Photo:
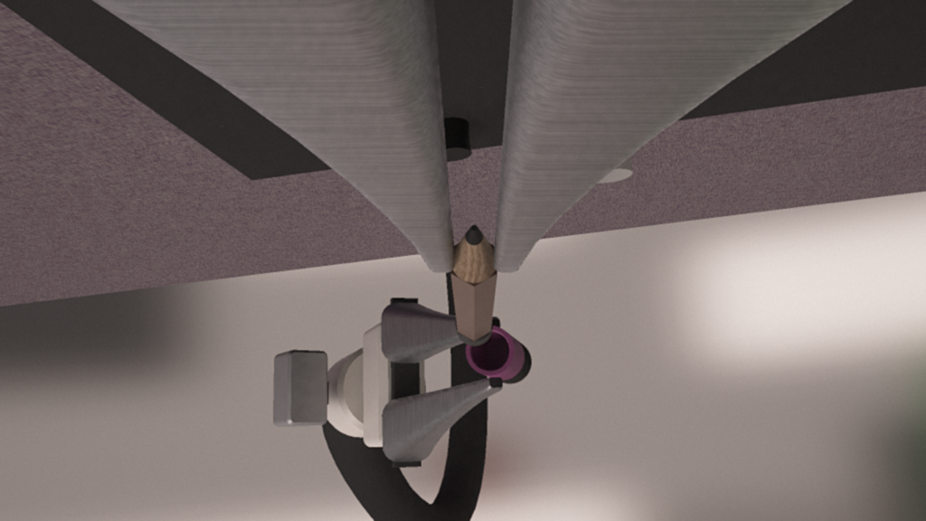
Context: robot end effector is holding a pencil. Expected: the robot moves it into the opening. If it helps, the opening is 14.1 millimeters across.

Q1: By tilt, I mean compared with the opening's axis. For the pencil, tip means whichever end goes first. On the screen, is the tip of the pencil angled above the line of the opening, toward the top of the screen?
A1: No
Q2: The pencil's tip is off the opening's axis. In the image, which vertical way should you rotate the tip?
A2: Up
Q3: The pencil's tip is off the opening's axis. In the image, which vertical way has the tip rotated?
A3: Down
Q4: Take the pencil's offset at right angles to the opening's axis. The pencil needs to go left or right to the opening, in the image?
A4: Left
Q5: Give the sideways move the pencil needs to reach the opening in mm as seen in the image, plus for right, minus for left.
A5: -6.7 mm
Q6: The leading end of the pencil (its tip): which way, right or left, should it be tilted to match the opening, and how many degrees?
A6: Right, 12°
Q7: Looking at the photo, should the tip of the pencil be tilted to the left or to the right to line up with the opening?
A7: To the right.
